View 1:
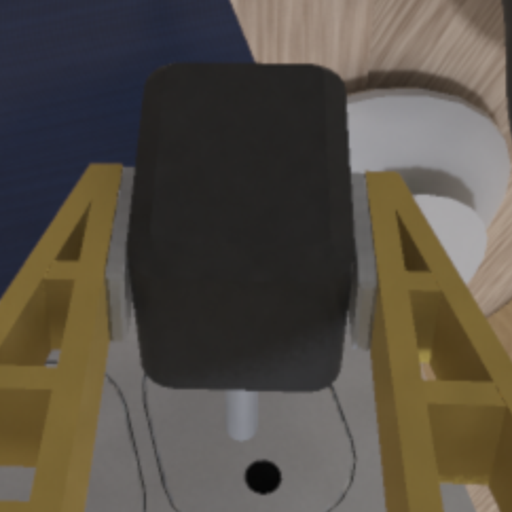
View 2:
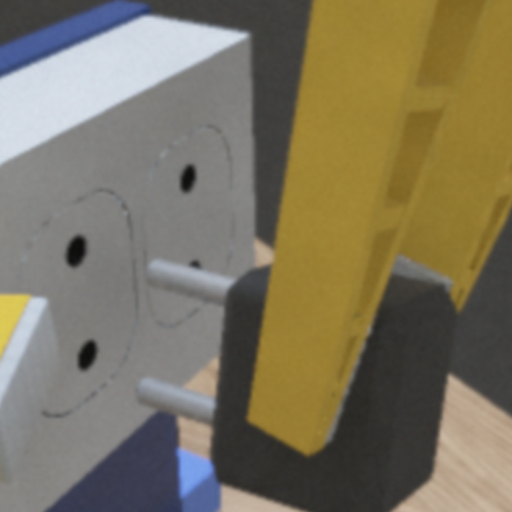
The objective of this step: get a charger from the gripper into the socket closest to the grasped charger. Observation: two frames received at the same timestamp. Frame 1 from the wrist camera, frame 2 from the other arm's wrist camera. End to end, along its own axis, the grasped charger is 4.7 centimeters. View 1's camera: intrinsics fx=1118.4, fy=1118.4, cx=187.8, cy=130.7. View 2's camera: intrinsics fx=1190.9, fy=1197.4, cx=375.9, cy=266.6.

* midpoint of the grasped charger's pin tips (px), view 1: (242,366)
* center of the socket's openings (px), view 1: (245,419)
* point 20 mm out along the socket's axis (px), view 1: (242,345)
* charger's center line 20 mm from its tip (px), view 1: (242,285)
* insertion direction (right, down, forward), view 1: [0.06, 0.69, 0.72]
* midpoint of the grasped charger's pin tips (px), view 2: (147,331)
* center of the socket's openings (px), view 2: (82,304)
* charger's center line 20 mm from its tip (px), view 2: (257,363)
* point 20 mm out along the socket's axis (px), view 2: (188,335)
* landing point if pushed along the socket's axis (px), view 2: (82,312)
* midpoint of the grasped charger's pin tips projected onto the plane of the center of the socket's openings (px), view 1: (244,410)
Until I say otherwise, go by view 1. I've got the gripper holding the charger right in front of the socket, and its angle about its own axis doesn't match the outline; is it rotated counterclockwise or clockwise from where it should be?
It's rotated 16.3° clockwise from where it should be.
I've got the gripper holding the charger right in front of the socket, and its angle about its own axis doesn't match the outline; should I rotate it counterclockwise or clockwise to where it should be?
Rotate it 16.3° counterclockwise.
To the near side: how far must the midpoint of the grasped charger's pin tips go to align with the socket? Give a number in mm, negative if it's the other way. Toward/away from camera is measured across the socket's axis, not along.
+1.4
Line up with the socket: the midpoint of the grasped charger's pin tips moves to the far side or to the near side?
near side
